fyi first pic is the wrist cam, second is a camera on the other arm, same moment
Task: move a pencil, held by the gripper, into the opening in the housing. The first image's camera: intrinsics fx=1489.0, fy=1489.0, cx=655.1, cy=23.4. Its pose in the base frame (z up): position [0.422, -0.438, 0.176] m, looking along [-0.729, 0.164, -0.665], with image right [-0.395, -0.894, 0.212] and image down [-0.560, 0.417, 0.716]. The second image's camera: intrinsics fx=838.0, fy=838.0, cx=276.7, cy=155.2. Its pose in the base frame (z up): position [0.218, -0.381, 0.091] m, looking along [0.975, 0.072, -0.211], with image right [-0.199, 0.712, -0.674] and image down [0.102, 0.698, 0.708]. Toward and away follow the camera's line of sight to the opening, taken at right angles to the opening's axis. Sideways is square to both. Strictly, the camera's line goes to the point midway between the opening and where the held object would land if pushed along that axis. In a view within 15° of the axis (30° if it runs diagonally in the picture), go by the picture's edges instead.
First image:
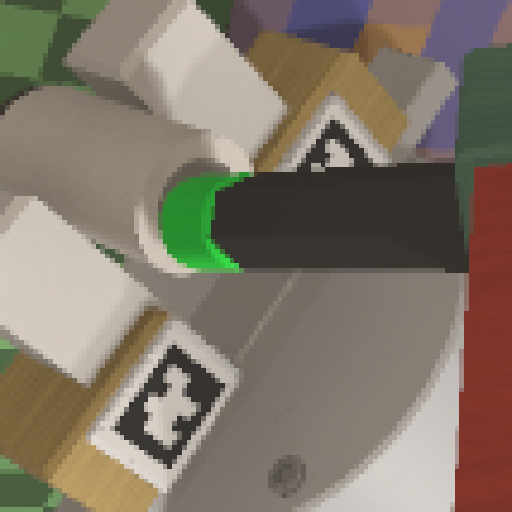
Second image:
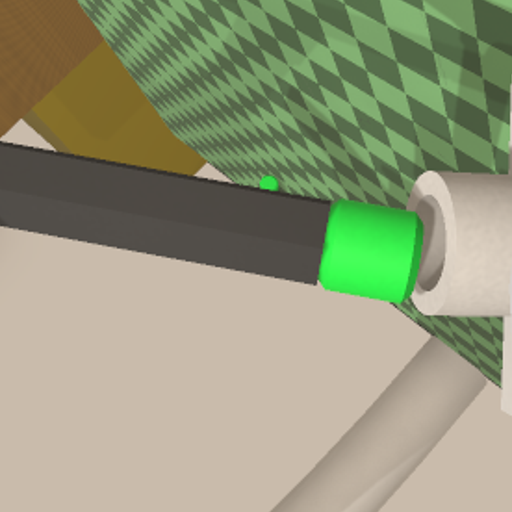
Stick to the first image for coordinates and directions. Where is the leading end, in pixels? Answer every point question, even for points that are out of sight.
[197, 222]
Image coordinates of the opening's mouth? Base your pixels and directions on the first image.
[197, 204]
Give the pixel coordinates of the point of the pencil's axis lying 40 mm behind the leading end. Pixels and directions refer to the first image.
[424, 215]
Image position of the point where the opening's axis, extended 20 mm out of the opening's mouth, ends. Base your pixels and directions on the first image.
[317, 248]
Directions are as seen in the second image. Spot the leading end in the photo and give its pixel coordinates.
[416, 259]
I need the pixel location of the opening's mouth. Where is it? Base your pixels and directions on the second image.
[427, 242]
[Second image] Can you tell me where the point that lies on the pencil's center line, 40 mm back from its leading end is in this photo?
[72, 195]
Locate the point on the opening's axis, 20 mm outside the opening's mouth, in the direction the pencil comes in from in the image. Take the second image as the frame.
[252, 236]
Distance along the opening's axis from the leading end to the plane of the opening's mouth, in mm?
1 mm
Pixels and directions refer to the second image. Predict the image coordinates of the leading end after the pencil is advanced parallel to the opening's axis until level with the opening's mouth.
[427, 259]
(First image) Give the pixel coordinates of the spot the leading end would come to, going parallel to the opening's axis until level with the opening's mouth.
[189, 219]
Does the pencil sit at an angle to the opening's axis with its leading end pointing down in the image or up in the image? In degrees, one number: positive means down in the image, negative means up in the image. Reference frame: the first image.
+12
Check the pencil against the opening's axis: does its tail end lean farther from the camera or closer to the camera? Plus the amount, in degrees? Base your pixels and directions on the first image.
closer, 12°
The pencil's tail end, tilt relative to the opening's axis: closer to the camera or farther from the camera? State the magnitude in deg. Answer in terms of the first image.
closer, 12°
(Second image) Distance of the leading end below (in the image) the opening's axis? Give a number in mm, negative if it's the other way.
+2
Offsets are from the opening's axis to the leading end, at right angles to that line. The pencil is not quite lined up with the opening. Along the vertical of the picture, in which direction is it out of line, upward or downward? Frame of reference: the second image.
Downward
